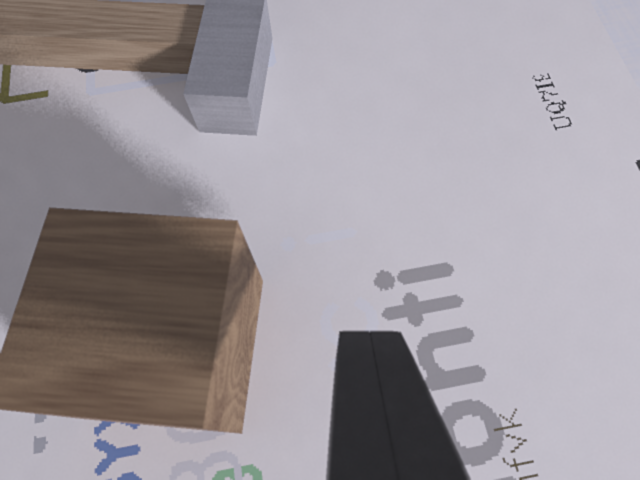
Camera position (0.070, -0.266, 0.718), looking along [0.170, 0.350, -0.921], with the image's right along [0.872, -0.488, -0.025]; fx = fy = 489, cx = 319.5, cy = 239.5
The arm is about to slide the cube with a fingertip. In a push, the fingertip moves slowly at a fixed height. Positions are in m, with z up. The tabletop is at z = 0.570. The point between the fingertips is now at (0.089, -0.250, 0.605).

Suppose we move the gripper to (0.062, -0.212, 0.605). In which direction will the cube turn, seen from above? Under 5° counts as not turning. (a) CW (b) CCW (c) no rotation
b
